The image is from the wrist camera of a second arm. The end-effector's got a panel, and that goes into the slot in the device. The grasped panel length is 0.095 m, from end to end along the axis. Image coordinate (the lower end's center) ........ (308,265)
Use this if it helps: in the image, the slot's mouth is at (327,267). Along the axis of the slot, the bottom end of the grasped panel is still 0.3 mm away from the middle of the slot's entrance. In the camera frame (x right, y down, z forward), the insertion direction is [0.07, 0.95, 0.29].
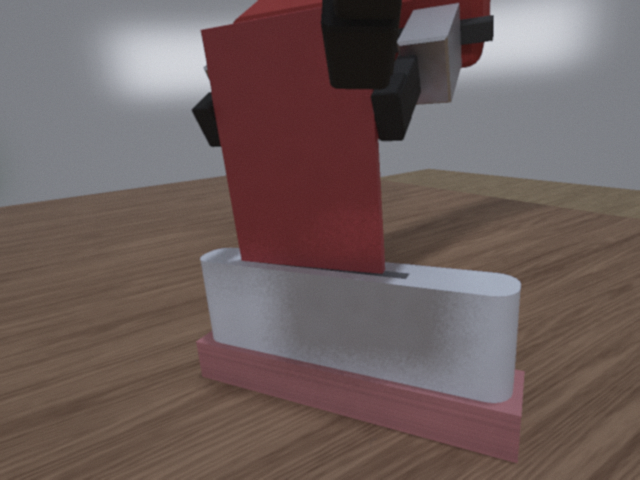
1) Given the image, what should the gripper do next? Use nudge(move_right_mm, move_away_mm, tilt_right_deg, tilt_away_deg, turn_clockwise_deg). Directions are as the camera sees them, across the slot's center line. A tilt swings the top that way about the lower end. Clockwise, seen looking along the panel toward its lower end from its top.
nudge(8.0, -3.6, 2, 3, 2)
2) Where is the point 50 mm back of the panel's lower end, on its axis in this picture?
(294,147)
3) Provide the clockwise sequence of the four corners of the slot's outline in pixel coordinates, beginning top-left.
(255,262), (263,257), (410,273), (405,279)
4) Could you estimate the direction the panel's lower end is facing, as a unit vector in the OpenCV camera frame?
[0.09, 0.94, 0.34]
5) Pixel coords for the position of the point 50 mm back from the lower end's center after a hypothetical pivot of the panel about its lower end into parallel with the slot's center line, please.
(298,146)
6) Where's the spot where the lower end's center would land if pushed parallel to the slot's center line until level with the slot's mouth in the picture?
(308,266)
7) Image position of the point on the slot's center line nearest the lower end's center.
(327,266)
